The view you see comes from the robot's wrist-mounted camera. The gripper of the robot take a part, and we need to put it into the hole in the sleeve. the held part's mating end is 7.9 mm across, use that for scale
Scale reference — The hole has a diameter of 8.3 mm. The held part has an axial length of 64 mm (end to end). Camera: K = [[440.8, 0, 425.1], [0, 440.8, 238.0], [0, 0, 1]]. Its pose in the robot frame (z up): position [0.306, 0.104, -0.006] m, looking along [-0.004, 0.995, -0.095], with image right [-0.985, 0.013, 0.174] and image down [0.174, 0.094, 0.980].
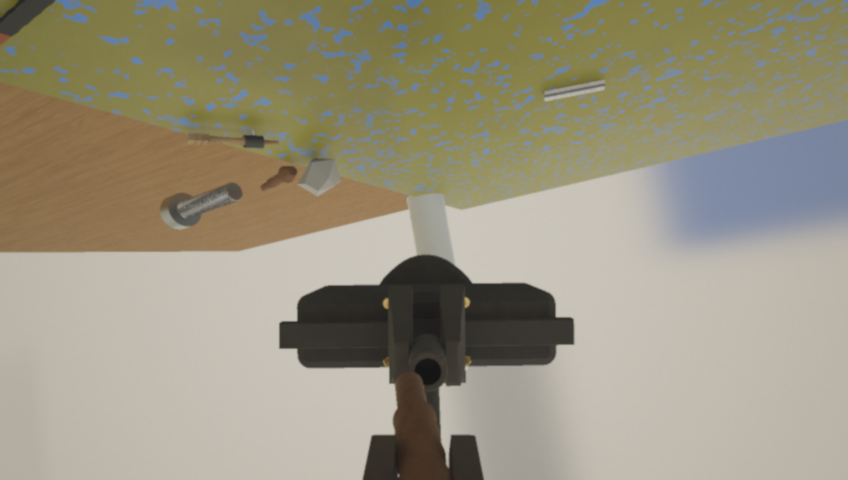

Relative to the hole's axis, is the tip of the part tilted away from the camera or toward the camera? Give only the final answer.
toward
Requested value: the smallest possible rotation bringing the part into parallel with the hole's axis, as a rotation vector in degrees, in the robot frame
[11, 0, 5]
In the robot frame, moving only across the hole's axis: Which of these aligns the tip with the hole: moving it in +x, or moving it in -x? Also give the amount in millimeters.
-x, 6 mm
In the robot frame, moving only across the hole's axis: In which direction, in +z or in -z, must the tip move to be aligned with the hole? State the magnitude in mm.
0 mm
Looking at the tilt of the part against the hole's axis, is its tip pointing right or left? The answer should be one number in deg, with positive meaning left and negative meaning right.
7
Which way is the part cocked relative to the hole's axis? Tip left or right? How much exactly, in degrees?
left, 7°
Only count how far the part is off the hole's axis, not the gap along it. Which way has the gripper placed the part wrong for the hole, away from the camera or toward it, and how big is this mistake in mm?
Away from the camera, 1 mm.
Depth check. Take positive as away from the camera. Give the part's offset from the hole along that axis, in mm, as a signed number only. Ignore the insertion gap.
+1
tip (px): [408, 384]
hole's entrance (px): [427, 371]
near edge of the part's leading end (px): [409, 371]
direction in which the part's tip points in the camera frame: [-0.12, -0.17, 0.98]
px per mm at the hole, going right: 3.3
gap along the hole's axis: 8 mm
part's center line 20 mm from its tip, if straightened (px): [405, 411]
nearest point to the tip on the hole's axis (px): [428, 380]
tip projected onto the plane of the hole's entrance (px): [409, 375]
